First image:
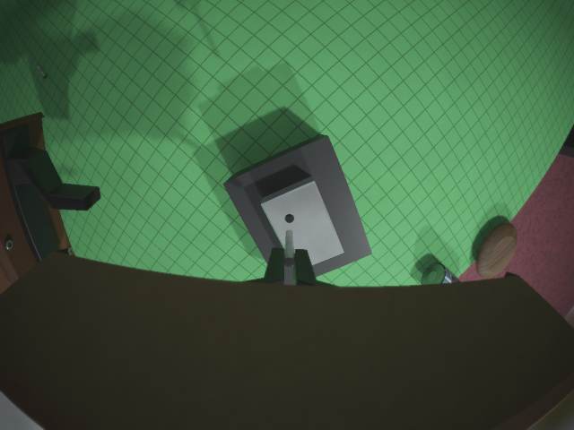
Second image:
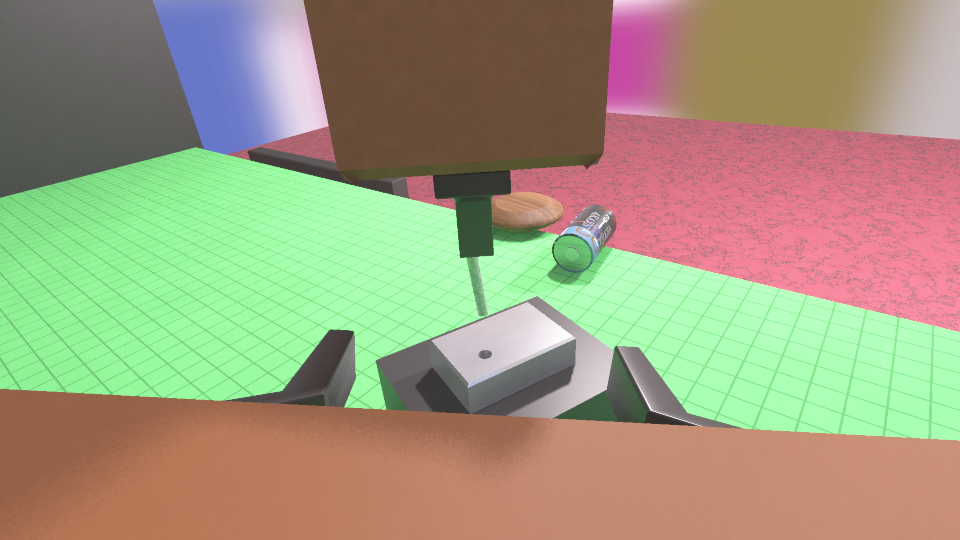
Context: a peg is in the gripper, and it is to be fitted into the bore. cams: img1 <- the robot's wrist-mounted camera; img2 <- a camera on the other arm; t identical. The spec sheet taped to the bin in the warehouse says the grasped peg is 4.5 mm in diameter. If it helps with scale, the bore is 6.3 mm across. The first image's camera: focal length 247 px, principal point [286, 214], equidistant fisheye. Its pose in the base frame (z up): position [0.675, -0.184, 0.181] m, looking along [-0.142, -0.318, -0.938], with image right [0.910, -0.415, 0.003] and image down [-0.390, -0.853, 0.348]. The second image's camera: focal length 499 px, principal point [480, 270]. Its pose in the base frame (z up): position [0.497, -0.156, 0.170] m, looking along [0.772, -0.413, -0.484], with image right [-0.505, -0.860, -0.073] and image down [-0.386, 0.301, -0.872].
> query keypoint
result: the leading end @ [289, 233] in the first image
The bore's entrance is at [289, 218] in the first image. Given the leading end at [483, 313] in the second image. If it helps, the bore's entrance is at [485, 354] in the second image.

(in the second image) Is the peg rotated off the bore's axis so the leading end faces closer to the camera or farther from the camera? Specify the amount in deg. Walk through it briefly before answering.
If it were straight, the peg would be seen about 56° from end-on
It's seen about 55° from end-on
Its tail end leans 56 - 55 = 1° closer to the camera, so its leading end points farther from the camera
=> 1° farther
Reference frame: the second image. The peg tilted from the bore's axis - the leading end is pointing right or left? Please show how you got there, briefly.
Leading end at [483, 313]
20 mm back along its center line: [475, 273]
If it were straight, that would be at [479, 272]
The difference has a component of 4.8 px left
At about 2.49 px/mm, that's 4.8 / 2.49 = 1.9 mm
Its tail end leans asin(1.9 / 20) = 5° that way, so its leading end points right
=> Right
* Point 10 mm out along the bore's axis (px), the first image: [289, 224]
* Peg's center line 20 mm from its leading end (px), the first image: [289, 246]
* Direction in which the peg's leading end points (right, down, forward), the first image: [0.01, -0.26, 0.97]
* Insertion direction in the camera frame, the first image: [0.00, -0.35, 0.94]
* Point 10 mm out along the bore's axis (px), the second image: [483, 336]
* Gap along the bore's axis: 21.9 mm
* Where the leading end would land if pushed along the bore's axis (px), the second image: [486, 354]
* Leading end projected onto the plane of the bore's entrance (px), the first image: [289, 219]
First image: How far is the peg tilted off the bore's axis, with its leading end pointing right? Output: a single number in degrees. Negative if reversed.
+1
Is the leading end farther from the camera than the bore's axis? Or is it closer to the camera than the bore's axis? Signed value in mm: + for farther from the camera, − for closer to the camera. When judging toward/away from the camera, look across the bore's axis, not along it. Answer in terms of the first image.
+0.6
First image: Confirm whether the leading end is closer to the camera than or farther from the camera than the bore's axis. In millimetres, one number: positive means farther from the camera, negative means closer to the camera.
+0.6
